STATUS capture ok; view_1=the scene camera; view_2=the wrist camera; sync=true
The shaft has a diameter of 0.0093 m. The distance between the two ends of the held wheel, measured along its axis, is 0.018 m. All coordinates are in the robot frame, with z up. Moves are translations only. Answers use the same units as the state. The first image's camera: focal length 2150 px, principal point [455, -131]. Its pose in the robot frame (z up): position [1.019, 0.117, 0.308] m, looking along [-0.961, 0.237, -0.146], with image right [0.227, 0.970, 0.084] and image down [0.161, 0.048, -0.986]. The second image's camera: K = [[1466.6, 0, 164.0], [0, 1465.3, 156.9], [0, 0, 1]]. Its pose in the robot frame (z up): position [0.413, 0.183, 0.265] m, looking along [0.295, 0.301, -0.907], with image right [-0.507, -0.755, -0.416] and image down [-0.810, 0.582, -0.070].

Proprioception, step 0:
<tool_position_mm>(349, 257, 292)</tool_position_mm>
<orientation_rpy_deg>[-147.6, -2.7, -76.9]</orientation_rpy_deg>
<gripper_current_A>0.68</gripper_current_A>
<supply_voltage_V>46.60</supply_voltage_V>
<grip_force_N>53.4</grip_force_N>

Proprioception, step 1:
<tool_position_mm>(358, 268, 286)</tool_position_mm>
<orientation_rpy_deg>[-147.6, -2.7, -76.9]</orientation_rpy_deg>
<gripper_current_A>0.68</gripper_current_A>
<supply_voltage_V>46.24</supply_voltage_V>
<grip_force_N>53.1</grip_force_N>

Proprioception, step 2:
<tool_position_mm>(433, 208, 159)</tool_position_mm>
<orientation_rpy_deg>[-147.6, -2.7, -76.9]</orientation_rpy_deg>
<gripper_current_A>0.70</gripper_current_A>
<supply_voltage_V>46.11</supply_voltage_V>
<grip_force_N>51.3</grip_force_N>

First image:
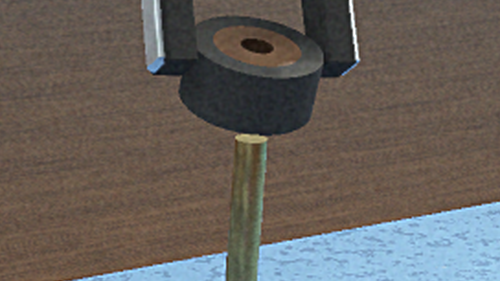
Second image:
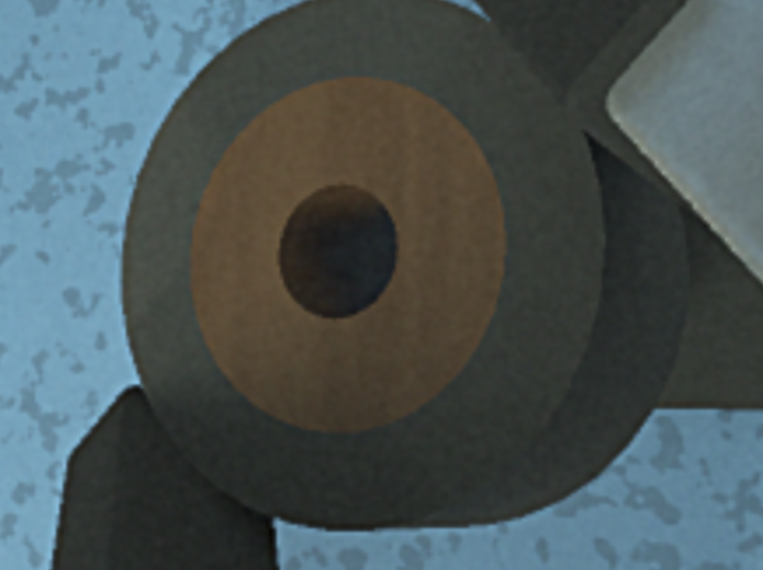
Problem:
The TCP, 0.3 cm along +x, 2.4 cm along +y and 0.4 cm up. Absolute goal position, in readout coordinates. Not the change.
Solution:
(436, 232, 163)
